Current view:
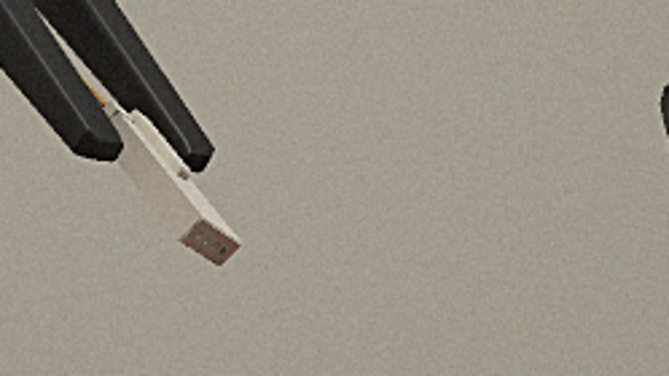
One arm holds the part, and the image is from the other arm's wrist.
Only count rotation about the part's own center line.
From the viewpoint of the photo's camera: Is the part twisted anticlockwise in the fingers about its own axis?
No
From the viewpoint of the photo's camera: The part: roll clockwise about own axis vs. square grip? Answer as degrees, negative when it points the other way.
20
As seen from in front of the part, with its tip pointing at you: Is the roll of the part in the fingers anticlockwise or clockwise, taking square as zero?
Clockwise
